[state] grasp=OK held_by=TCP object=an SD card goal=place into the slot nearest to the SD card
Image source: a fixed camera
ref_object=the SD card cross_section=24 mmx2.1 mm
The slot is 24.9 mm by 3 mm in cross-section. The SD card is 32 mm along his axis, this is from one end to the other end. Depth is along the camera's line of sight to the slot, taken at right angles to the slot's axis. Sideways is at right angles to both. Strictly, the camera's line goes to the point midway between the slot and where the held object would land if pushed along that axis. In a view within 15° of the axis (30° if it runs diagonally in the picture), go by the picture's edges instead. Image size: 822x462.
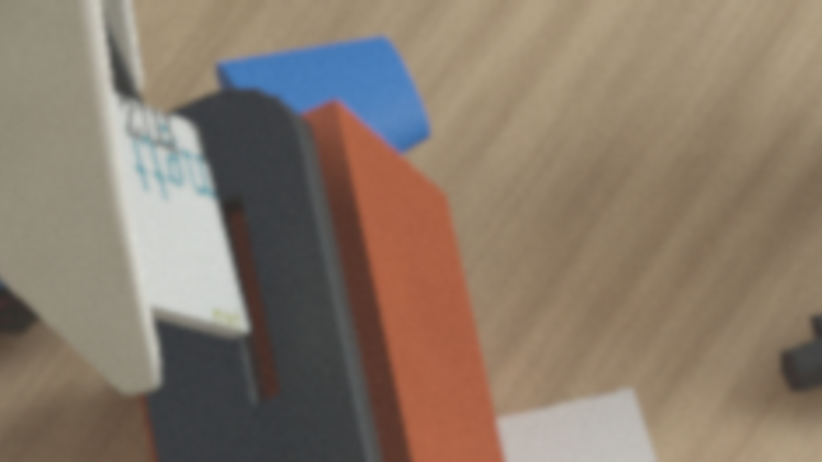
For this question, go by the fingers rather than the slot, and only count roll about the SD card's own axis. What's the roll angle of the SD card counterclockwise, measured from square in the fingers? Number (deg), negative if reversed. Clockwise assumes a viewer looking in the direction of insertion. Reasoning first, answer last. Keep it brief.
Across its leading end, its midline runs from (188, 129) to (240, 334)
Square in the fingers, that would run from (188, 128) to (240, 335)
So it's rolled about 0°
=> 0

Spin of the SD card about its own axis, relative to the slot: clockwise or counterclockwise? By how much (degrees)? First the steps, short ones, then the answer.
Across its leading end, its midline runs from (188, 129) to (240, 334)
Matched to the slot, that would run from (184, 130) to (244, 333)
So it's rolled about 2° clockwise
=> 2 degrees clockwise

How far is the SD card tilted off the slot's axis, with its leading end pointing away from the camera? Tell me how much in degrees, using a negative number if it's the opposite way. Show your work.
Leading end at (214, 231)
20 mm back along its center line: (137, 206)
If it were straight, that would be at (126, 166)
The difference has a component of 28.2 px closer to the camera
At about 7.58 px/mm, that's 28.2 / 7.58 = 3.7 mm
Its rear end leans asin(3.7 / 20) = 11° that way, so its leading end points farther from the camera
=> 11

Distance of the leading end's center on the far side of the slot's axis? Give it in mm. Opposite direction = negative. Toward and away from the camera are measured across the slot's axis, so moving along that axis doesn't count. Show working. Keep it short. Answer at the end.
Leading end at (214, 231), slot at (246, 297)
Gap along the axis ≈ 6.8 mm
Pushed straight in, it lands at (242, 252)
Its miss has a component of 29.1 px farther from the camera
Scale that way ≈ 7.29 px/mm
Offset = 29.1 / 7.29 = 4.0 mm
=> 4.0

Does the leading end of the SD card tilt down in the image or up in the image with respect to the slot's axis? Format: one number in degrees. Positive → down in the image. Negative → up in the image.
-8

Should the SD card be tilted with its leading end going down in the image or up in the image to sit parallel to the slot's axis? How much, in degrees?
8 degrees down

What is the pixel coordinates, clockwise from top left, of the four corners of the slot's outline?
(216, 205), (238, 195), (278, 392), (255, 401)

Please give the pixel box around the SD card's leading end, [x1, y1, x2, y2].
[180, 125, 249, 337]

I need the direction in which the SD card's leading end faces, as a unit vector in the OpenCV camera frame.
[0.42, -0.06, 0.90]

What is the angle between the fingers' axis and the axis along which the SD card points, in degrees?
27
